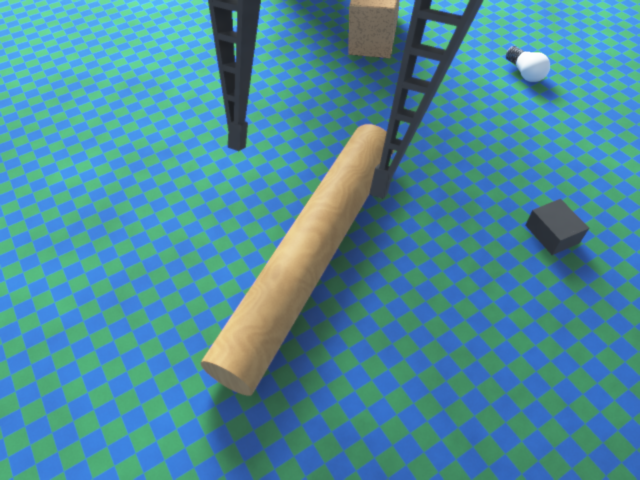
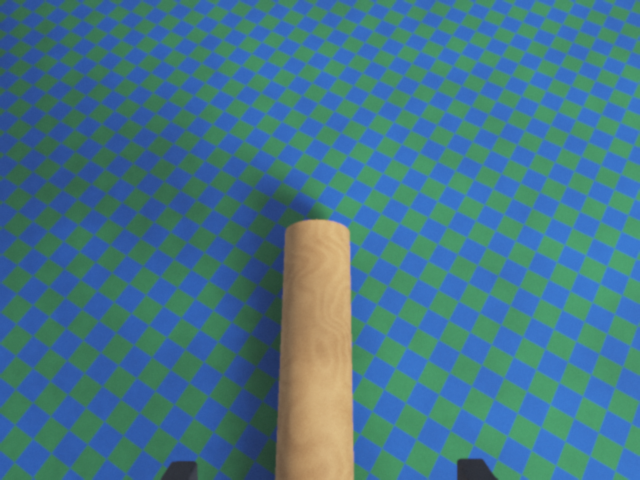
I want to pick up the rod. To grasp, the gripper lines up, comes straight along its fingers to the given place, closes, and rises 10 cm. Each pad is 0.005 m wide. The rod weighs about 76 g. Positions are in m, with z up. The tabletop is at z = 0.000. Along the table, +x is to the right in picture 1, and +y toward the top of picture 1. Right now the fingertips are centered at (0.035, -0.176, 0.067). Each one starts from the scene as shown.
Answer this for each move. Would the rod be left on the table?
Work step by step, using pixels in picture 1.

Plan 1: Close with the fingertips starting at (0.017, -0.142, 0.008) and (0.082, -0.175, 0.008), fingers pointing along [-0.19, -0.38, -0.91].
Open fingertips: (282, 196) and (387, 236)
Their height above the table: 0.008 m
Way in: clear.
The fingers overlap it by 0.025 m from their tips.
Width at the pads: 0.029 m
Once gripped, the pads press on it head-on.
Weight: about 76 g
Center of mass: (312, 241)
The pads can hold that.
Answer: No

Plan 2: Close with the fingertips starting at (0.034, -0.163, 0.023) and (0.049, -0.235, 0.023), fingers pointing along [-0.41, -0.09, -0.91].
Open fingertips: (306, 207) and (334, 313)
Their height above the table: 0.023 m
Way in: a finger hits the rod at (315, 199).
Answer: Yes

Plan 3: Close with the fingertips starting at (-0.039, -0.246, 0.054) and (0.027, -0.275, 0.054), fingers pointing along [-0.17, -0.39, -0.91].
Open fingertips: (139, 304) and (283, 364)
Their height above the table: 0.054 m
Way in: clear.
Between the pads: nothing. They close 0.055 m to the side of it.
Answer: Yes
